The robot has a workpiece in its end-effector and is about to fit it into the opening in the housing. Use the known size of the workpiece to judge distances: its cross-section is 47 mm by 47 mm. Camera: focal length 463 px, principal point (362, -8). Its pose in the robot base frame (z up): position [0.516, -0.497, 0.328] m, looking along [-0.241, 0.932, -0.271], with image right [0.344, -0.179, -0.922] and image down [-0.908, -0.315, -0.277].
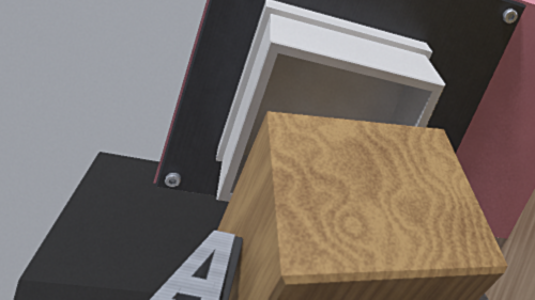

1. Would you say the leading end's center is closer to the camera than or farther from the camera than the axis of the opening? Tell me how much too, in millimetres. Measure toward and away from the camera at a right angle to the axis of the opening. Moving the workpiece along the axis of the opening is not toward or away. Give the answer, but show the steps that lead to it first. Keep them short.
Leading end at (328, 179), opening at (331, 142)
Gap along the axis ≈ 20.4 mm
Pushed straight in, it lands at (320, 133)
Its miss has a component of 11.5 px closer to the camera
Scale that way ≈ 2.73 px/mm
Offset = 11.5 / 2.73 = 4.2 mm
Final answer: closer, 4.2 mm
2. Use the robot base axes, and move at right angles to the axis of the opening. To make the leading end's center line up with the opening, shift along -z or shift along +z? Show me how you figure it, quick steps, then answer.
Move right ≈ 2.8 mm, along [0.46, 0.00, -0.89]
Move farther from the camera ≈ 4.2 mm, along [-0.89, 0.00, -0.46]
z: 2.8 × -0.89 + 4.2 × -0.46 = -4.4 mm
Final answer: -z
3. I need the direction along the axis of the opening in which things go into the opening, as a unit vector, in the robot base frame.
[0.00, 1.00, 0.00]
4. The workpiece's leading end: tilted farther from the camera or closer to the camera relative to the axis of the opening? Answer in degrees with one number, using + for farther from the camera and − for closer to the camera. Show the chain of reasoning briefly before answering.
Leading end at (328, 179)
20 mm back along its center line: (342, 255)
If it were straight, that would be at (337, 241)
The difference has a component of 18.1 px farther from the camera
At about 3.34 px/mm, that's 18.1 / 3.34 = 5.4 mm
Its rear end leans asin(5.4 / 20) = 16° that way, so its leading end points closer to the camera
Final answer: -16
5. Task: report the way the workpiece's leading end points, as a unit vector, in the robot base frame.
[0.23, 0.96, 0.15]
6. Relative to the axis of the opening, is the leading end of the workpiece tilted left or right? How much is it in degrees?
left, 2°
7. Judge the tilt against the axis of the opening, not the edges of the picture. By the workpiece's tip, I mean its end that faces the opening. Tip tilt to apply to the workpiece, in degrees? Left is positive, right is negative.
-2°
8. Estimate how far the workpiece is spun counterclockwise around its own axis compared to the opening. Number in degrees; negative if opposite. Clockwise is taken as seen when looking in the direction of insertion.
1
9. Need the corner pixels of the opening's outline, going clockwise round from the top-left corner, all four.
(277, 53), (432, 91), (376, 217), (229, 193)
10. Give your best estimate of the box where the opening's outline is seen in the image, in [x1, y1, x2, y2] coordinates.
[229, 53, 432, 217]
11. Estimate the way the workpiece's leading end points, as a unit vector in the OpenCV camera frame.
[-0.23, -0.55, 0.80]
